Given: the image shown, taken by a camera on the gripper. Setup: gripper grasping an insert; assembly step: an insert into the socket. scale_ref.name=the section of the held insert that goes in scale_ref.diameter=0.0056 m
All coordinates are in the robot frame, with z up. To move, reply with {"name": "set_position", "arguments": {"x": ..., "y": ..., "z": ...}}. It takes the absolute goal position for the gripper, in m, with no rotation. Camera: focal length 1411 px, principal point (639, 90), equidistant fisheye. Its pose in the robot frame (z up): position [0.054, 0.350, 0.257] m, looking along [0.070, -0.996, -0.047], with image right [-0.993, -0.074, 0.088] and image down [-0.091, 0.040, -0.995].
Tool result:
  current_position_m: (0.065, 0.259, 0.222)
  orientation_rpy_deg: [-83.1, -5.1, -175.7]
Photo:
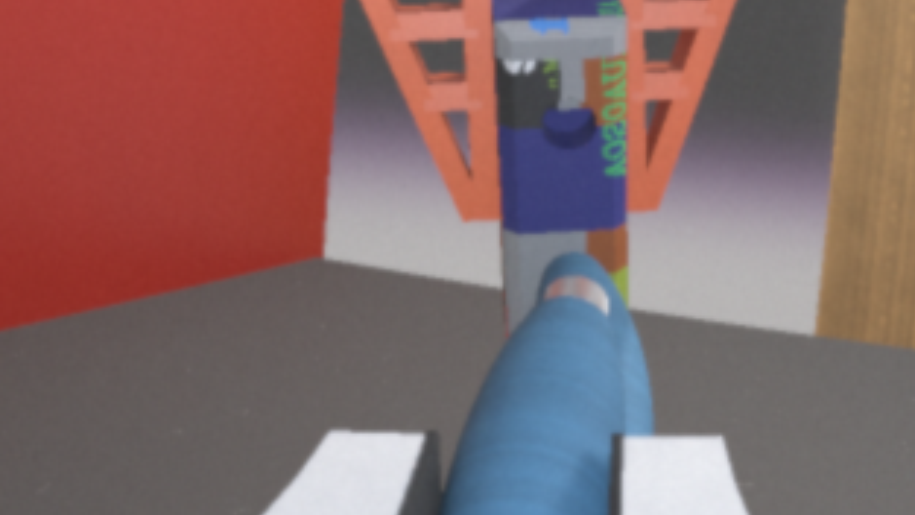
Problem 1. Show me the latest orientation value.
[-83.1, -5.1, -175.7]
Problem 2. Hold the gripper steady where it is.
{"name": "set_position", "arguments": {"x": 0.065, "y": 0.259, "z": 0.222}}
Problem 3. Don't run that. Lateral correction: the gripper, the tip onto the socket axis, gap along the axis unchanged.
{"name": "set_position", "arguments": {"x": 0.061, "y": 0.257, "z": 0.219}}
